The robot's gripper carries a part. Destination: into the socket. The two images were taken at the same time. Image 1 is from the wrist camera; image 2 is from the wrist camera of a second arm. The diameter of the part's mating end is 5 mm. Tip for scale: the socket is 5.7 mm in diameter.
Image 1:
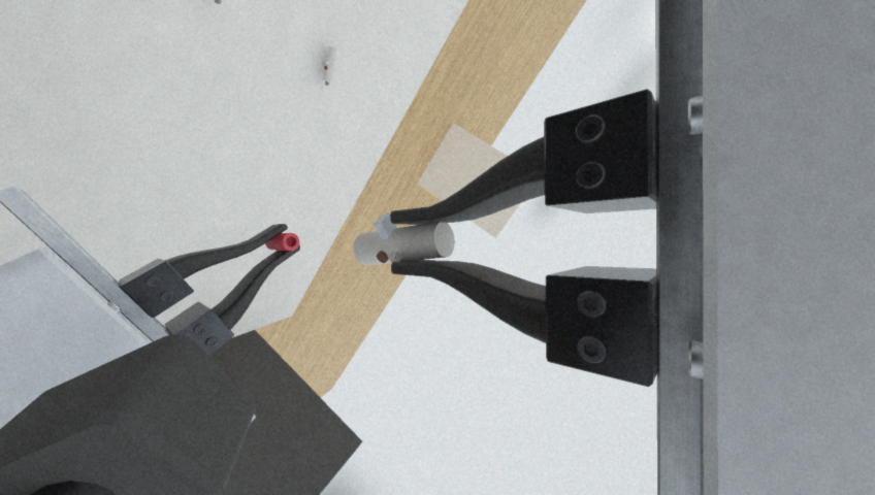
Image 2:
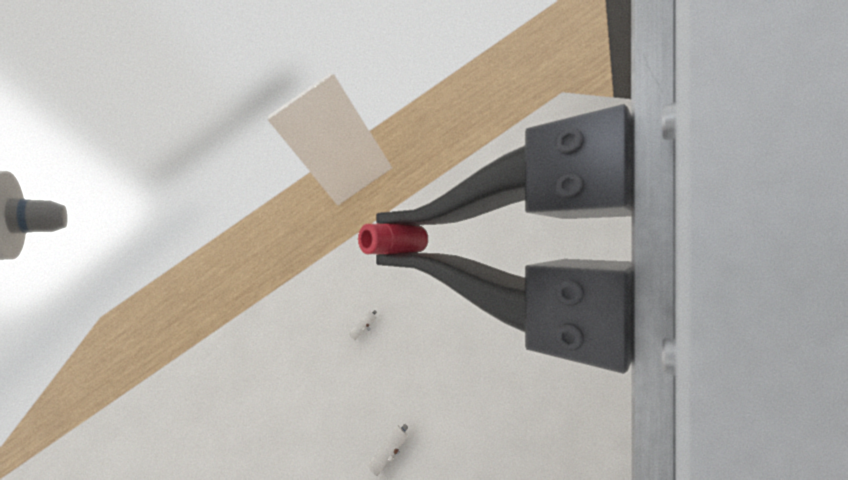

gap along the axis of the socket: 59 mm
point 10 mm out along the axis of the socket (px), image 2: (337, 239)

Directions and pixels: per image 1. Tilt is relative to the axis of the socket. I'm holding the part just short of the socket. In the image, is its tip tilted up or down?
Down
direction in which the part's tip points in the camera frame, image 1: [-0.78, 0.09, 0.62]
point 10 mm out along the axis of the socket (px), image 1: (300, 241)
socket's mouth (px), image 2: (366, 238)

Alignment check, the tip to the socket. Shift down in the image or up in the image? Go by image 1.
up
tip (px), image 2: (65, 216)
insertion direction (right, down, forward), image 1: [-0.73, 0.00, 0.68]
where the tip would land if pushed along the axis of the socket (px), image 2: (370, 227)
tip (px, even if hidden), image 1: (357, 250)
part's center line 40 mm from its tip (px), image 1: (439, 240)

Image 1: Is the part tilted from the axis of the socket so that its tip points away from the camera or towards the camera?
towards

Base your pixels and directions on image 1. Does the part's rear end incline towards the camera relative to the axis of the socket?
no
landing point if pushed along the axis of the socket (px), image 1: (291, 249)
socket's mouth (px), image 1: (291, 241)
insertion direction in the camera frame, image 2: [0.69, 0.00, 0.72]
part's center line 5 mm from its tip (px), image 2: (12, 215)

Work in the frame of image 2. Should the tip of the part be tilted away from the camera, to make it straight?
Yes

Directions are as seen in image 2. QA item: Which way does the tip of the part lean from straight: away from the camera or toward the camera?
The tip leans 7° toward the camera.

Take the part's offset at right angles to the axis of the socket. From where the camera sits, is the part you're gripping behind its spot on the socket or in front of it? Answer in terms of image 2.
In front
